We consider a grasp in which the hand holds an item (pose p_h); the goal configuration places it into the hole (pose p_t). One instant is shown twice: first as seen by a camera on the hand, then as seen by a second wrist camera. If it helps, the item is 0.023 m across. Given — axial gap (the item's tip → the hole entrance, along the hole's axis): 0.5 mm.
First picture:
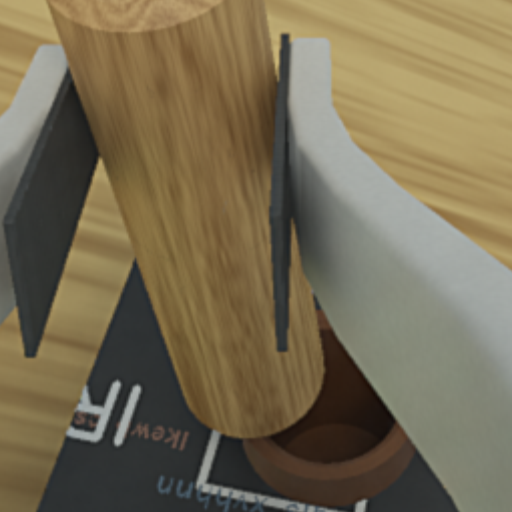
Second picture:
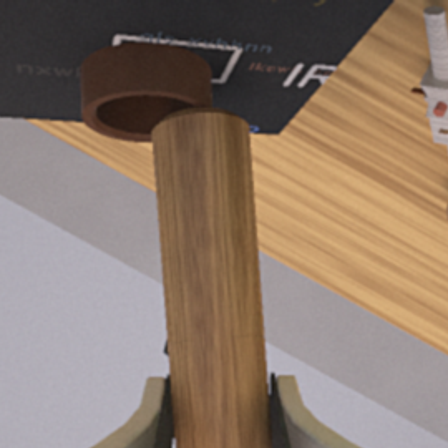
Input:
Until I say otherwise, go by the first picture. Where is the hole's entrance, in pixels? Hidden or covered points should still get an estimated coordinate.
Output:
(328, 390)
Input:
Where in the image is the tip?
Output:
(254, 376)
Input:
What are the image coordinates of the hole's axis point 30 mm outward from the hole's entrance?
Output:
(319, 290)
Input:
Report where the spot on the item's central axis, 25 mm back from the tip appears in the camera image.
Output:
(233, 294)
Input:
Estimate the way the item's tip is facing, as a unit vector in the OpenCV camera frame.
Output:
[0.09, 0.66, 0.75]
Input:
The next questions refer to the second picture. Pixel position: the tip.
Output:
(200, 124)
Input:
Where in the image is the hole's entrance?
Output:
(148, 119)
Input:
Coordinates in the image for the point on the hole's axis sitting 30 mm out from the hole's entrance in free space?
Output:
(152, 249)
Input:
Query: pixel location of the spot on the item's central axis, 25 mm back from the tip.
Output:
(208, 231)
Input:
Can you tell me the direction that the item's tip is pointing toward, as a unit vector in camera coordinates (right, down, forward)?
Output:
[-0.07, -1.00, -0.01]
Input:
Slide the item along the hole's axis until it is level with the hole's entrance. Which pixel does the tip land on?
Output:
(200, 122)
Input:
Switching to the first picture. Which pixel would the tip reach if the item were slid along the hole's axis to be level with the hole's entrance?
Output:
(254, 378)
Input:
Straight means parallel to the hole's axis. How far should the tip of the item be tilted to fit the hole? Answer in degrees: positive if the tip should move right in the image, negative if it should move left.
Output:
-2°
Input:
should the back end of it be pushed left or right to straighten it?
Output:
right
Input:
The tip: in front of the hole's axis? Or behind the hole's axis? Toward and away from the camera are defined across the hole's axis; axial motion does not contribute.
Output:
behind
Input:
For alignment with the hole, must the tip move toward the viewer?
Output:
yes
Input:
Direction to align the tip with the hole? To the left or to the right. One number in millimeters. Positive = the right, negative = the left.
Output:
11.5
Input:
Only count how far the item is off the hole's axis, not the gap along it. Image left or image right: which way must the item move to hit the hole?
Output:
Image right
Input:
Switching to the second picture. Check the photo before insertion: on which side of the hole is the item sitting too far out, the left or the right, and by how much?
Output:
The right, 12.0 mm
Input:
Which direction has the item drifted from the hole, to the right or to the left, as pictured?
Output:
It has drifted to the right.
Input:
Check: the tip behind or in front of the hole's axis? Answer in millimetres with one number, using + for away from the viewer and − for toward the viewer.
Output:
1.9
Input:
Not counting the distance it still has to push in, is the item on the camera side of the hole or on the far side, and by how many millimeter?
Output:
On the far side, 1.9 mm.
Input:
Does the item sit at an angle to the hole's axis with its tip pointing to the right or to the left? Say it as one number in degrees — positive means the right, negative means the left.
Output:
-2
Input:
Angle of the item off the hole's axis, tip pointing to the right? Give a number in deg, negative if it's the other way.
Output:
-2
